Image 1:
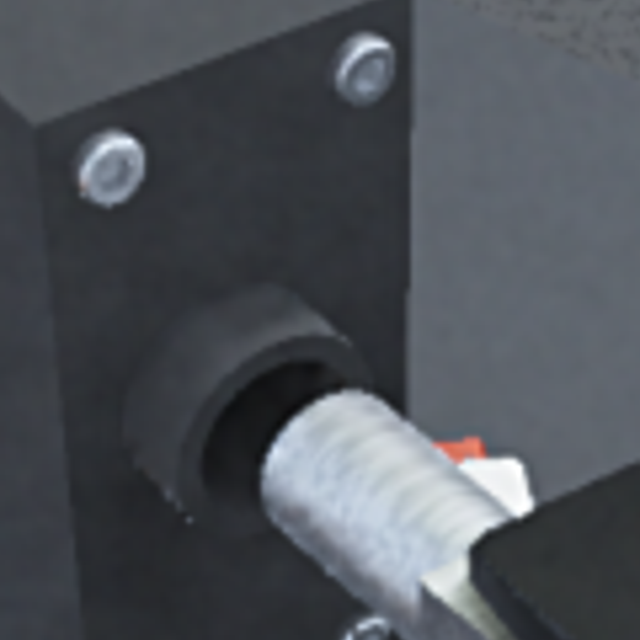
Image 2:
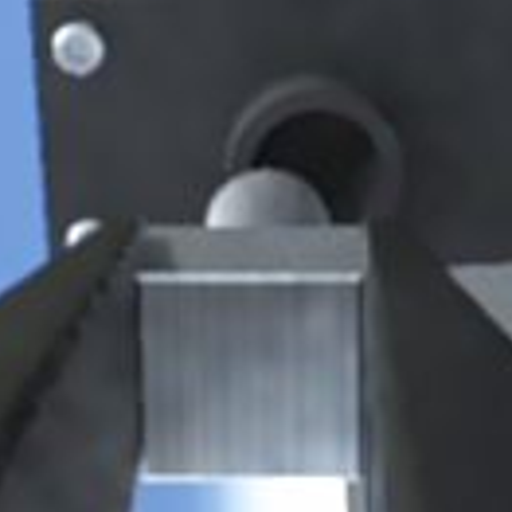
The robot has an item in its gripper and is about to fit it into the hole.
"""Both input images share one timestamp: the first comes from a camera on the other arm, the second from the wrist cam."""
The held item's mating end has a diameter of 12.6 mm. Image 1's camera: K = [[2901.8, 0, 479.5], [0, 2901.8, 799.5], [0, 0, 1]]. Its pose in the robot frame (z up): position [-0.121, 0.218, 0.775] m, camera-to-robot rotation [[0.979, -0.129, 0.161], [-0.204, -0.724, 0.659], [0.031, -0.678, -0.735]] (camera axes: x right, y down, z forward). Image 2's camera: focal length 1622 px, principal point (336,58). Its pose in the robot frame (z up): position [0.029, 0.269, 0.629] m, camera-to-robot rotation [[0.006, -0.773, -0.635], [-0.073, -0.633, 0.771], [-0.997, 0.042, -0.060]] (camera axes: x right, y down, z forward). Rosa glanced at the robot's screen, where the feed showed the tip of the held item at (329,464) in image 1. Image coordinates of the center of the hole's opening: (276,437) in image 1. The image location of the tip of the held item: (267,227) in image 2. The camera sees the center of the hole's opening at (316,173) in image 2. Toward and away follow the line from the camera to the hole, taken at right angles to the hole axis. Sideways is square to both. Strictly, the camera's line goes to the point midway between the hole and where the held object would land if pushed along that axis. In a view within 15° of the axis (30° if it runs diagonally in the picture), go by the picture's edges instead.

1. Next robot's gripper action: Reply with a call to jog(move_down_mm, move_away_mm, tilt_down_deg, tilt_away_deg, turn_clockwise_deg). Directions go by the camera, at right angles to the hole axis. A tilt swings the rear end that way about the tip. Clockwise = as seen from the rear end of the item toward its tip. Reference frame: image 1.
jog(1.4, 6.0, 2, 3, 0)
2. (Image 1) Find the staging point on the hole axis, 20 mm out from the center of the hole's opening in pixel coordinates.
(420,574)
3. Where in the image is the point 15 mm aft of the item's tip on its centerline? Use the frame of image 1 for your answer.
(443,561)
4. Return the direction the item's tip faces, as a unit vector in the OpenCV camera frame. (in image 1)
[-0.60, -0.55, 0.58]
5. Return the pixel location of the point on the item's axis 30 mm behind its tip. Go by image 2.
(253,349)
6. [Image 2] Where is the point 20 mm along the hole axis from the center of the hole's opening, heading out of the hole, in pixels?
(328,237)
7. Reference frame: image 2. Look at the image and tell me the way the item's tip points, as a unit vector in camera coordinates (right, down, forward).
[0.00, -0.25, 0.97]
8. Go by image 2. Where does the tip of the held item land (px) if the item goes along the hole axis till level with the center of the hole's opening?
(265,194)
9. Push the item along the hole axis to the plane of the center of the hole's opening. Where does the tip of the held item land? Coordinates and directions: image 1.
(252,391)
